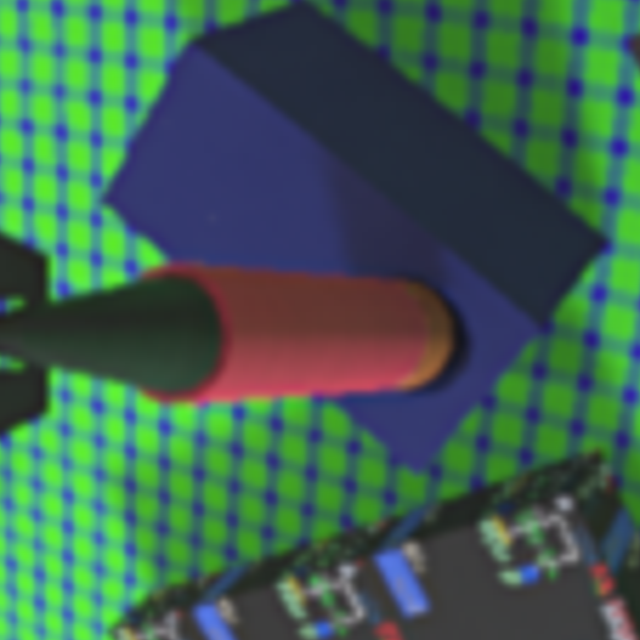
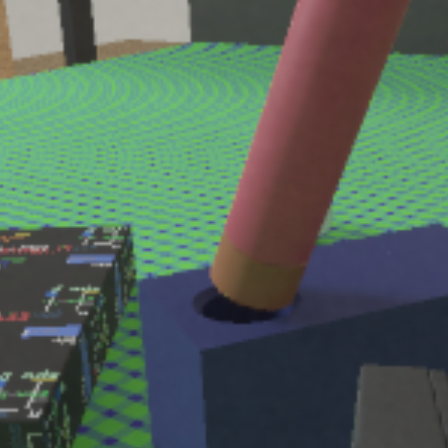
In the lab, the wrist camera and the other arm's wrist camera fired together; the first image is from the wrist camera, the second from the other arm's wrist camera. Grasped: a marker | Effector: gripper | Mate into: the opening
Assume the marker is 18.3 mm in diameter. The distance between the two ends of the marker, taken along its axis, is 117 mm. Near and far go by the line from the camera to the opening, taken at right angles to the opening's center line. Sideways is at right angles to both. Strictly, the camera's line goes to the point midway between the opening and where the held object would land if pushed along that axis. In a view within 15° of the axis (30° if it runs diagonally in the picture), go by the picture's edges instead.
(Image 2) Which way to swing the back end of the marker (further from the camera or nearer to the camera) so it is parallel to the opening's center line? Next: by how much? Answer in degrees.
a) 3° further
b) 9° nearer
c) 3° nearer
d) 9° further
d
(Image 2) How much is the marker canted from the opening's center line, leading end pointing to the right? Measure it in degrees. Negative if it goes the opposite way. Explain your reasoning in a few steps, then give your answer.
Leading end at [251, 287]
50 mm back along its center line: [333, 57]
If it were straight, that would be at [241, 37]
The difference has a component of 89.5 px to the right
At about 5.51 px/mm, that's 89.5 / 5.51 = 16.2 mm
Its back end leans asin(16.2 / 50) = 19° that way, so its leading end points to the left
=> -19
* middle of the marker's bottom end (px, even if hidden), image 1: [404, 334]
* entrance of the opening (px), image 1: [412, 334]
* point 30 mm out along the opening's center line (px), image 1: [341, 402]
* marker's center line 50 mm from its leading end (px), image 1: [263, 334]
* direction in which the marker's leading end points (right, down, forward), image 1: [0.64, 0.00, 0.77]
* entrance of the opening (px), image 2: [246, 300]
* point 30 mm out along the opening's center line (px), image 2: [240, 159]
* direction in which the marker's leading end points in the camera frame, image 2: [-0.29, 0.81, 0.50]
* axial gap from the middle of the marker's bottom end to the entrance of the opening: 3.0 mm
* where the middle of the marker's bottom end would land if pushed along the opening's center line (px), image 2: [251, 301]
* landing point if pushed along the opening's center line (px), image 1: [411, 327]
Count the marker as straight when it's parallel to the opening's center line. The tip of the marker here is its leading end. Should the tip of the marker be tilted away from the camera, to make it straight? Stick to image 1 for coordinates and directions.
No
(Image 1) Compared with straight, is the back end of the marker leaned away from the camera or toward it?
Toward the camera
